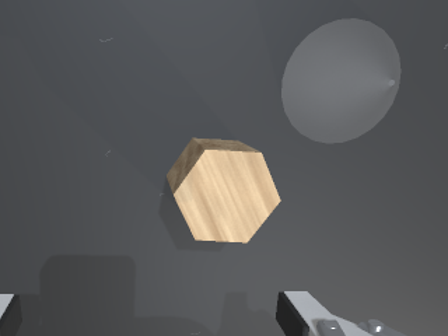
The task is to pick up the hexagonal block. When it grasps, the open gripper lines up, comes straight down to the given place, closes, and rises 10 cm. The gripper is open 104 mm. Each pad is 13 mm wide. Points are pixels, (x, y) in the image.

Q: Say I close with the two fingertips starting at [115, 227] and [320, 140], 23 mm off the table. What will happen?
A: It's held firmly, and lifts cleanly.
